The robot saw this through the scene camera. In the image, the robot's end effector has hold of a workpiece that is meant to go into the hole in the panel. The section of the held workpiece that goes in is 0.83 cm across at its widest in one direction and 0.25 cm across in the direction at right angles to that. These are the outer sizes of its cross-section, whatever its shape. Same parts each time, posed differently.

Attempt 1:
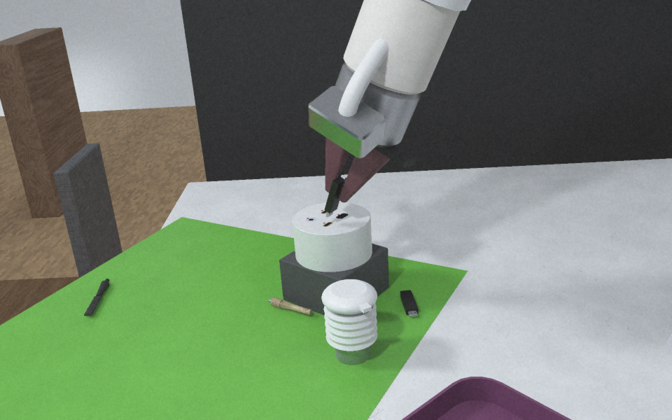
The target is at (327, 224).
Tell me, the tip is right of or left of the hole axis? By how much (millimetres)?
Right, 1.7 mm

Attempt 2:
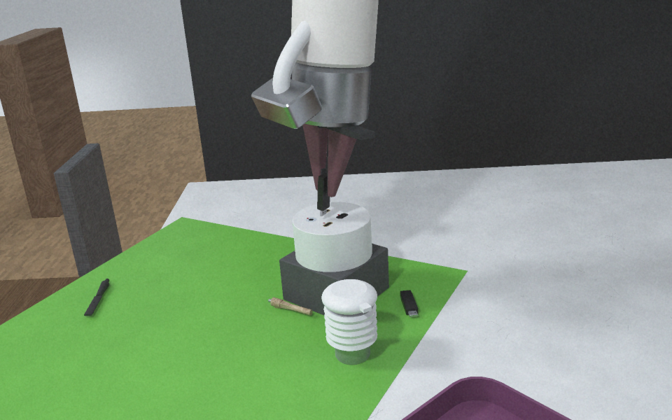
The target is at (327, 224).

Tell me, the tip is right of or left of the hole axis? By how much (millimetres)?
Left, 3.7 mm

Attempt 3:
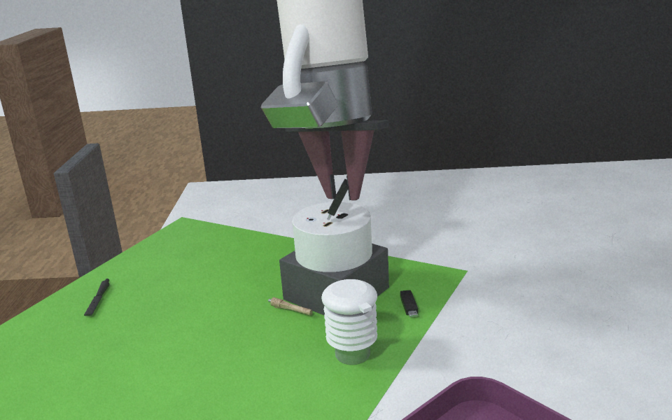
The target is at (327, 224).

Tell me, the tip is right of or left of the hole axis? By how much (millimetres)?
Right, 1.2 mm

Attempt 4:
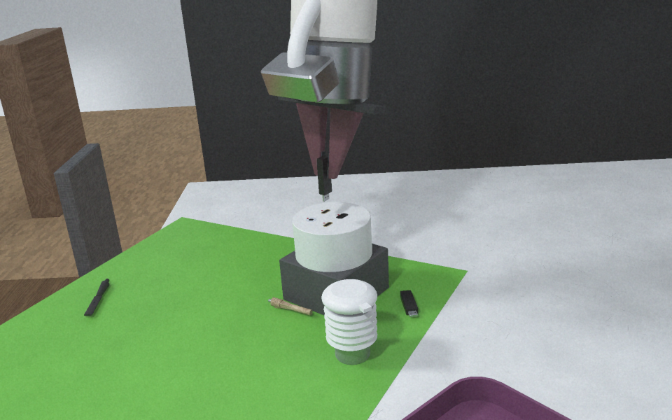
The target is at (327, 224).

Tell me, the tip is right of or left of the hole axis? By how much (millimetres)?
0.0 mm
